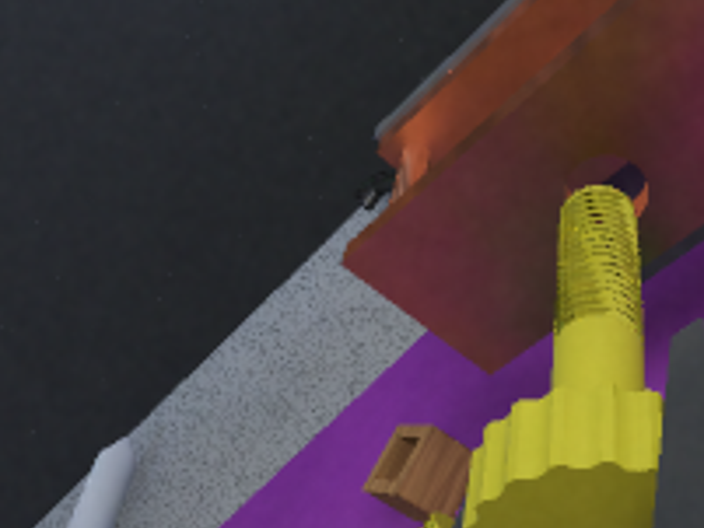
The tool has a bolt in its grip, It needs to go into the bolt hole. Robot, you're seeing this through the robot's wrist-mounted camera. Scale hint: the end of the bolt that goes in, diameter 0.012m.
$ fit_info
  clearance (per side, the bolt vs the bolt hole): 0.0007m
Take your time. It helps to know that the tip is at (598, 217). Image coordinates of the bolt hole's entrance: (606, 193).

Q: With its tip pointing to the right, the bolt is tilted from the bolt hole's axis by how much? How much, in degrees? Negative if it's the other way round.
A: 0
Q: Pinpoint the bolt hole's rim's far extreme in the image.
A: (606, 229)
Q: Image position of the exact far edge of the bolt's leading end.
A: (598, 248)
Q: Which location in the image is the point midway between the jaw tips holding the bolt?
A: (598, 408)
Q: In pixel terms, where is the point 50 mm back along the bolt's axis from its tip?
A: (598, 462)
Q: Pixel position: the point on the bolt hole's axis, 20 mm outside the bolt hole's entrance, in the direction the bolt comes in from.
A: (606, 270)
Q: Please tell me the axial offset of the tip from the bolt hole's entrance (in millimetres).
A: 6.3 mm
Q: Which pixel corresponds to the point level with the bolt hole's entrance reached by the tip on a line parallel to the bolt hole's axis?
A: (598, 194)
